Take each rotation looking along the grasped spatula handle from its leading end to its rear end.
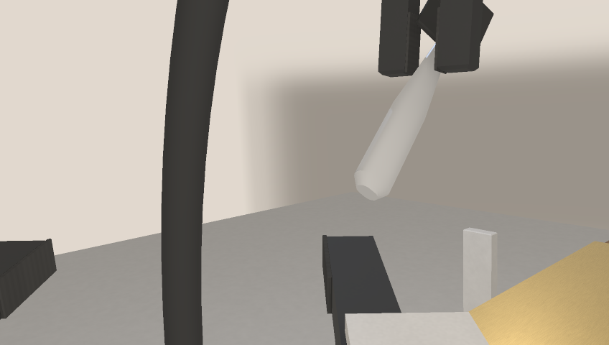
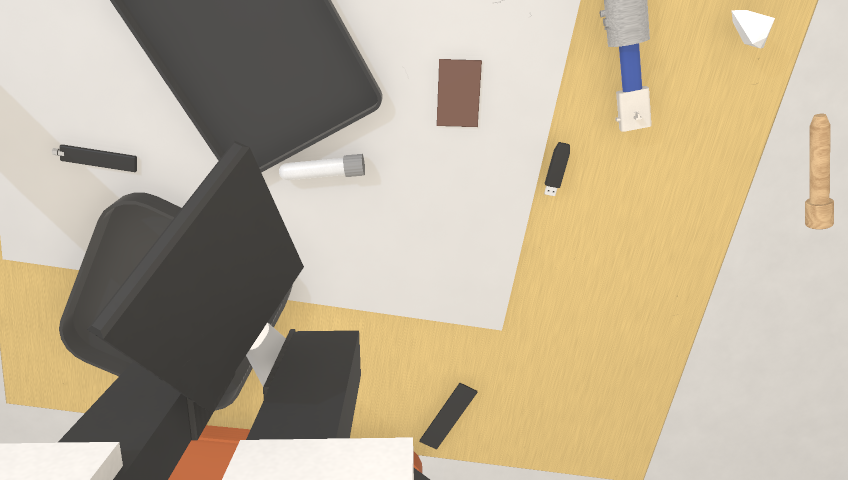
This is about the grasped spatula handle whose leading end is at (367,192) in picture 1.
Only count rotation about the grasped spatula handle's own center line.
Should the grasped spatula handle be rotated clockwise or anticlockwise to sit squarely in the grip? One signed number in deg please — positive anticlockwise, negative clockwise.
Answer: -28.5
